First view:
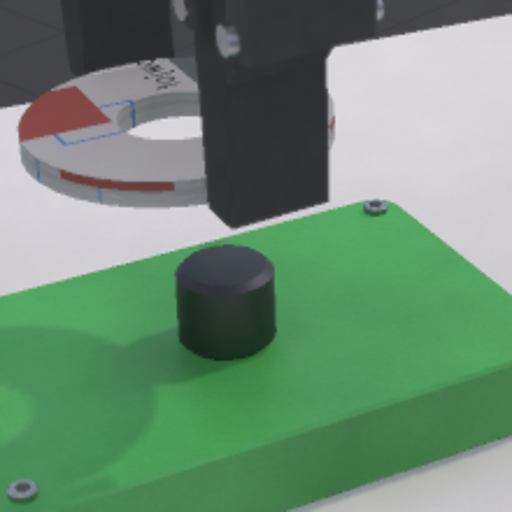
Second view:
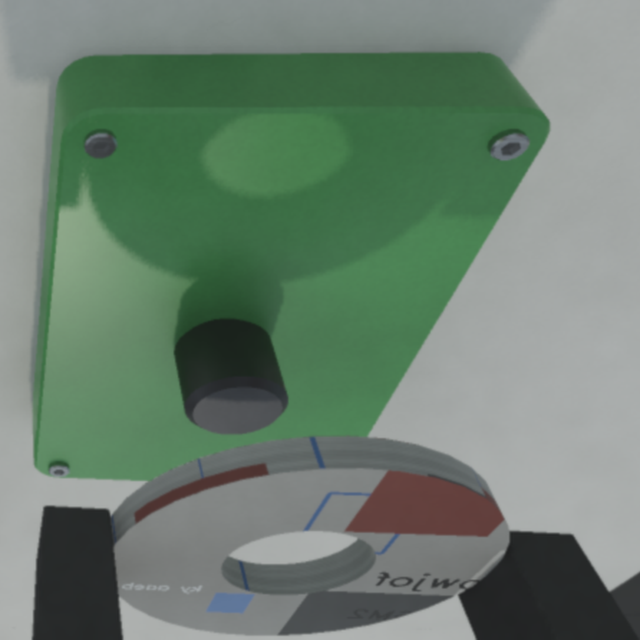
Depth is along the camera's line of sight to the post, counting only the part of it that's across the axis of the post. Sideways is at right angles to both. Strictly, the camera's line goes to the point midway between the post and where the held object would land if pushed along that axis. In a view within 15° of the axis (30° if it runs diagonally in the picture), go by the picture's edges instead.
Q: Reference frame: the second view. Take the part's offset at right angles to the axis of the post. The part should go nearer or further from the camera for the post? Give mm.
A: Further, 6.1 mm.
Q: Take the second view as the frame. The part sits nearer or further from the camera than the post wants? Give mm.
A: Nearer, 6.1 mm.
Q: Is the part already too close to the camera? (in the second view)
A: Yes
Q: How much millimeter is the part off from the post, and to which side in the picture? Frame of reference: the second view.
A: 2.8 mm to the right
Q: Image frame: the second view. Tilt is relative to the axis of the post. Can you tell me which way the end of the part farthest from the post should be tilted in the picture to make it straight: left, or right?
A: Left
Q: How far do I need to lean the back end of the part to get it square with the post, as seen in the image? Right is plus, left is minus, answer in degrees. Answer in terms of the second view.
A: -2°
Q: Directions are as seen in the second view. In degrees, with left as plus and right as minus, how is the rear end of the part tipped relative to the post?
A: -2°
